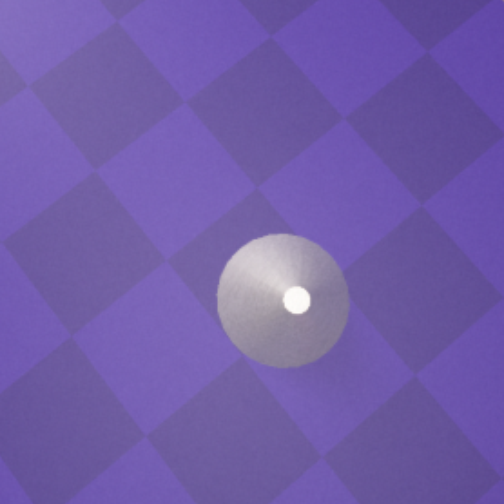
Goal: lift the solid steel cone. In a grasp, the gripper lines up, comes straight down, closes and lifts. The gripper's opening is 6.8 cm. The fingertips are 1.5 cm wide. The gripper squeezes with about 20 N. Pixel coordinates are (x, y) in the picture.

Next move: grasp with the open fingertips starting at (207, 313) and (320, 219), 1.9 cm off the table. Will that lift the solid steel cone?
No.
